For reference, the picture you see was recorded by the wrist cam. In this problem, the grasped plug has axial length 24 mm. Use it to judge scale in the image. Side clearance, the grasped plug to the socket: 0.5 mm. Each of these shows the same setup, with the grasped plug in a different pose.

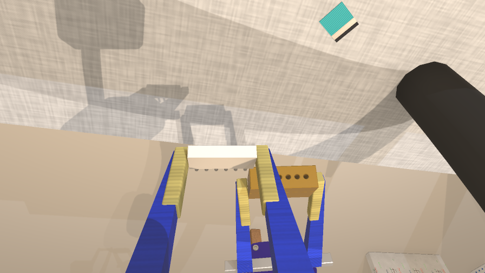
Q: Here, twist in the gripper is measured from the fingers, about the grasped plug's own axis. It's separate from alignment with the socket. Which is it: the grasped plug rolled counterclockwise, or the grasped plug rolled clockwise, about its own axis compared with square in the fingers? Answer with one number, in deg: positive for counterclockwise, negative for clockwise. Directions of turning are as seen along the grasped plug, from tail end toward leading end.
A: 0
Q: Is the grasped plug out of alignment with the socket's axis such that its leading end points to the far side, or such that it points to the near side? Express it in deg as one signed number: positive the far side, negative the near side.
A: -3
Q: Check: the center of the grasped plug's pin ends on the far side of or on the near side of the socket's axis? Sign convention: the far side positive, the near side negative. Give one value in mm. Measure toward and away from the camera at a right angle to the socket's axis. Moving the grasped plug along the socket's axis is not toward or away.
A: -7.5
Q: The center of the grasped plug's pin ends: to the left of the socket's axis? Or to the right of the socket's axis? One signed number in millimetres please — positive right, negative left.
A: -34.1
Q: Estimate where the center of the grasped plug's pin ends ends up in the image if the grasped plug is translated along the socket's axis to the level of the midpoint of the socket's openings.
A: (221, 176)

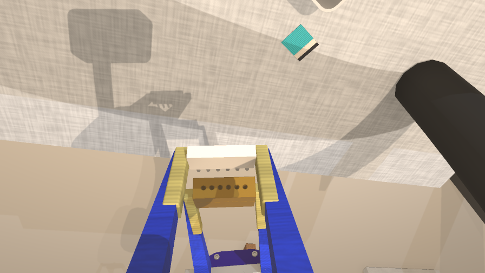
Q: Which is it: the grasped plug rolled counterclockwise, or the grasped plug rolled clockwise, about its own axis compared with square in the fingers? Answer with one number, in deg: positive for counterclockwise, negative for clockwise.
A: 0
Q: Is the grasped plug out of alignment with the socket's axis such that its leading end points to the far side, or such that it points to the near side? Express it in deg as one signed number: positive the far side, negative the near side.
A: 0
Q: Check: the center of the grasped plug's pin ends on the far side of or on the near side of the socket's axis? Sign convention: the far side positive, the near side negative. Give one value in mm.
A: 0.0
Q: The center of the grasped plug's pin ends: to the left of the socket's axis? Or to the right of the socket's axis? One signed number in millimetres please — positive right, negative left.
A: 0.0
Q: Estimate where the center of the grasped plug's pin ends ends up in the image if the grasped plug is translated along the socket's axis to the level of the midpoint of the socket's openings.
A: (224, 187)

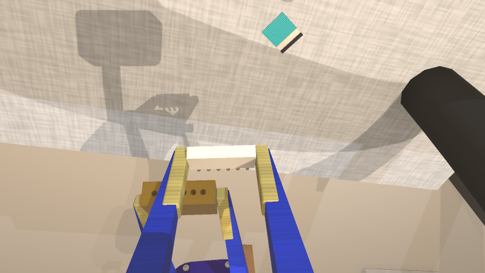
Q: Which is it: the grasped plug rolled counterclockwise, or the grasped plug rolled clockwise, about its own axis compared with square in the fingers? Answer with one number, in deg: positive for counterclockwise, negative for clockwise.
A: 0
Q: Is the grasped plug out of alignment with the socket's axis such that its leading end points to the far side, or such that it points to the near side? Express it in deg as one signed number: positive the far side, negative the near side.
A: 1
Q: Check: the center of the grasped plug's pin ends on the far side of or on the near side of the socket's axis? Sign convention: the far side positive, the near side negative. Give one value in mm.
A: 3.1
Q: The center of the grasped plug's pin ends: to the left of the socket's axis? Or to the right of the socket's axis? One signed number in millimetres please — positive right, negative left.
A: 25.6
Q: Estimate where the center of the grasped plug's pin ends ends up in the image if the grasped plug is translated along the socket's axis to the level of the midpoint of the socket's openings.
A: (223, 173)

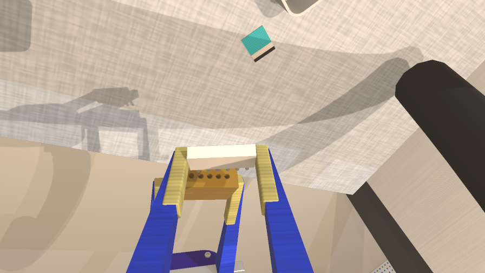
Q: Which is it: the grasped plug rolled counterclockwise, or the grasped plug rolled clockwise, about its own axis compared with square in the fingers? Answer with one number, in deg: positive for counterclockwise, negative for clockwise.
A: 1
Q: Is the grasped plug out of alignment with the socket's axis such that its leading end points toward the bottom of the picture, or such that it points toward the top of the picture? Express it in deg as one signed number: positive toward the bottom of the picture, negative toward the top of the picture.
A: -3
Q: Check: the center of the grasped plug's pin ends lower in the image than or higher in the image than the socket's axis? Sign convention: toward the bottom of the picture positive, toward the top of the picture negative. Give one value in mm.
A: 1.1
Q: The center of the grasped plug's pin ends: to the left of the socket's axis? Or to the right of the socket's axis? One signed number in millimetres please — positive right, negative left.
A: 6.4
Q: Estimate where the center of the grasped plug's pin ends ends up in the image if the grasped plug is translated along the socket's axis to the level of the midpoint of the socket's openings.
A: (216, 179)
